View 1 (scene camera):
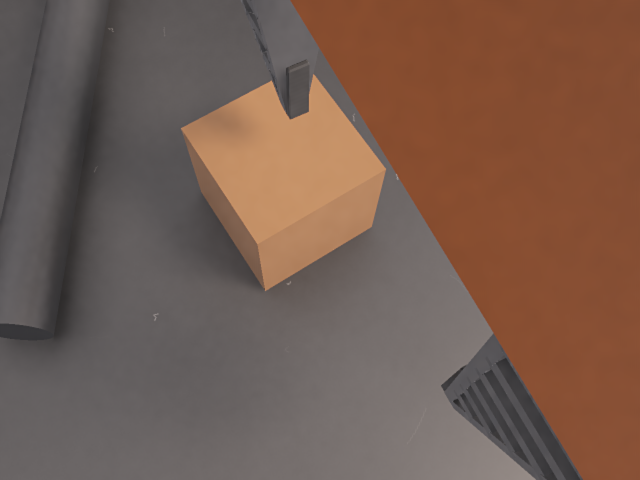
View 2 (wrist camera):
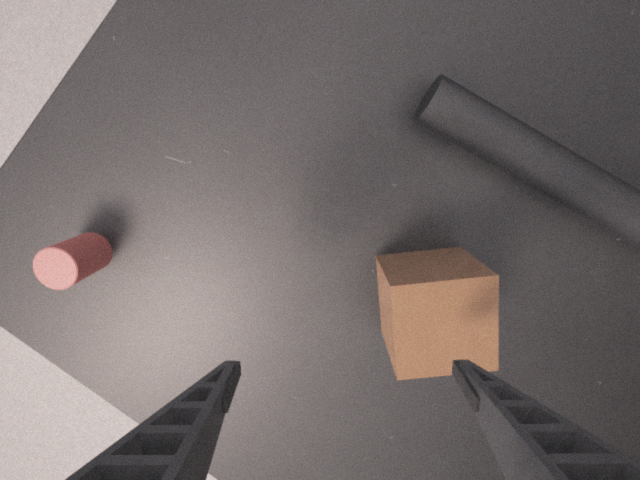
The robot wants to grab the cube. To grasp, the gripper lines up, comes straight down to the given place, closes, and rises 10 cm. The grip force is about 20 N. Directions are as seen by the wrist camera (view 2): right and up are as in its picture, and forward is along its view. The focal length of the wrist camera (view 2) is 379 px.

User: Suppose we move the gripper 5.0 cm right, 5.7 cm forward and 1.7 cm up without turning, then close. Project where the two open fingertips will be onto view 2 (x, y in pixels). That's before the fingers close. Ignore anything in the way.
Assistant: (347, 305) and (503, 304)

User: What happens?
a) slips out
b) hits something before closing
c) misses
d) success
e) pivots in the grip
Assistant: d

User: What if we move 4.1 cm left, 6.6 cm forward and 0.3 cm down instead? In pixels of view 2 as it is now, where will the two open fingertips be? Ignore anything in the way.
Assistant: (196, 336) and (346, 335)

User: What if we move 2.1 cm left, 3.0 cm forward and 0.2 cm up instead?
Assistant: (212, 343) and (390, 342)

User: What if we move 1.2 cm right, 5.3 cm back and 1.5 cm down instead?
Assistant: (245, 479) and (557, 478)

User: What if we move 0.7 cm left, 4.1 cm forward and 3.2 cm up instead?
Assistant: (244, 282) and (412, 281)
